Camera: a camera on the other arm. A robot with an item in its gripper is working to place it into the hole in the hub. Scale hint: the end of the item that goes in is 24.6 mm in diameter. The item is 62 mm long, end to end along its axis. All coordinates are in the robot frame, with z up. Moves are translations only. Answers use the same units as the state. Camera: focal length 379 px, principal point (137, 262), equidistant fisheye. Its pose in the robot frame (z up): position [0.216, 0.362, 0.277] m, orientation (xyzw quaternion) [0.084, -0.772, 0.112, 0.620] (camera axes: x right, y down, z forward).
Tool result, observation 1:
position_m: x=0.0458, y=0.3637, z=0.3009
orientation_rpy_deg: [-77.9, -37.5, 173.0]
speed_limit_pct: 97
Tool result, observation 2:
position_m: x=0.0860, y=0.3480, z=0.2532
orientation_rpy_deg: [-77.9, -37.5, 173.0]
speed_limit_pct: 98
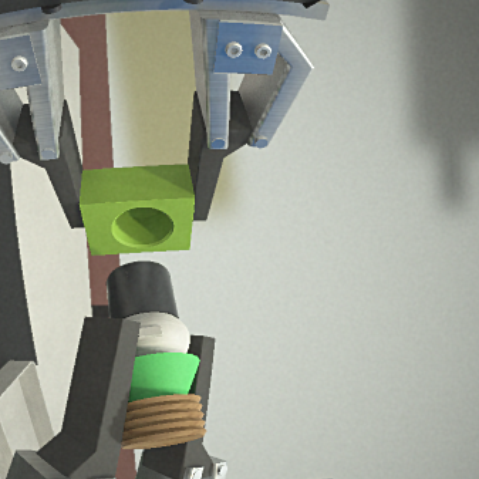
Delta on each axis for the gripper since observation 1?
x=0.0402, y=-0.0157, z=-0.0477
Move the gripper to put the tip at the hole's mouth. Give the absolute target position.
x=0.0753, y=0.3239, z=0.2531
